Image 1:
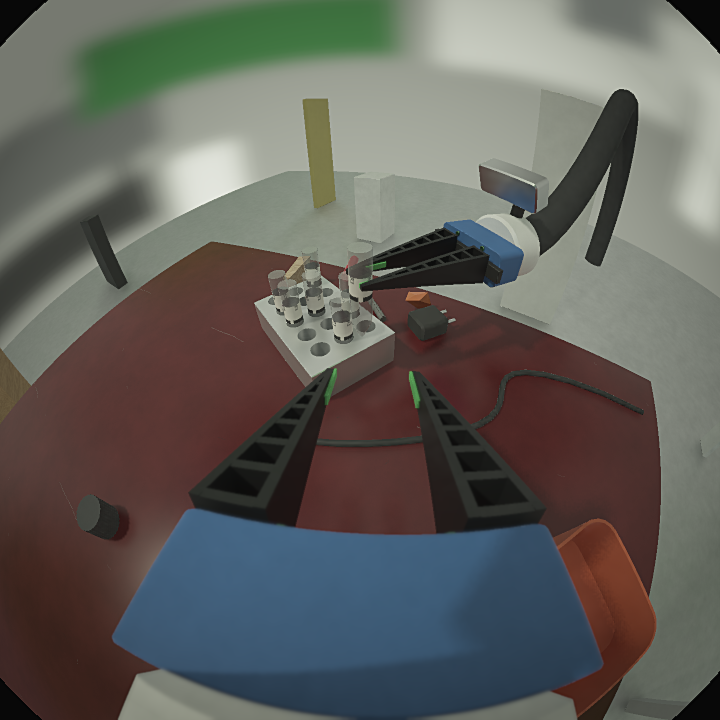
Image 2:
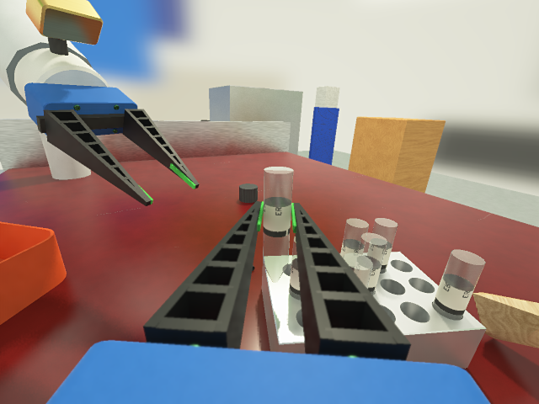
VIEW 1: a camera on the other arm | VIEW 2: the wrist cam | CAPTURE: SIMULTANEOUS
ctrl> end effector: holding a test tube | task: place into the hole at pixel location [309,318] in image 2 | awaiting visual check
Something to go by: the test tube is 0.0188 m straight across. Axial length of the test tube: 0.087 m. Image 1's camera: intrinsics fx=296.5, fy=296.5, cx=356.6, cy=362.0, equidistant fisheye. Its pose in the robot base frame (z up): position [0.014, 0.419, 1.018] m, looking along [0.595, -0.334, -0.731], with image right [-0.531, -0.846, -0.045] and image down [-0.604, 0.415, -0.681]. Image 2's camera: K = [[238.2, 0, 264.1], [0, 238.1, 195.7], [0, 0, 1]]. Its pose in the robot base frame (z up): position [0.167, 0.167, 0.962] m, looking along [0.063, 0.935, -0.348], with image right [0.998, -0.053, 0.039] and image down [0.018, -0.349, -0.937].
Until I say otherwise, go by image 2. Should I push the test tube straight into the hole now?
No. Shift the test tube 28.3 mm right and 14.0 mm towards the camera. Then push it straight in.
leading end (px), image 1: x=361, y=334
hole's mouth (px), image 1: x=365, y=326
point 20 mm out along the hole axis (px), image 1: x=365, y=310
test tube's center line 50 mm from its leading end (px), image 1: x=360, y=288
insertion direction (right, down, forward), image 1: [0.05, 0.68, 0.73]
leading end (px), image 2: x=274, y=280
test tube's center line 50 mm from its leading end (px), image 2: x=276, y=222
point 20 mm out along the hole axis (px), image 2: x=313, y=296
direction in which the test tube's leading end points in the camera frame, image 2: [-0.01, 0.94, 0.35]
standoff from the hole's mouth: 16.6 mm
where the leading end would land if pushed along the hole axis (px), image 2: x=273, y=297
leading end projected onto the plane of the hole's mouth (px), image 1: x=362, y=347
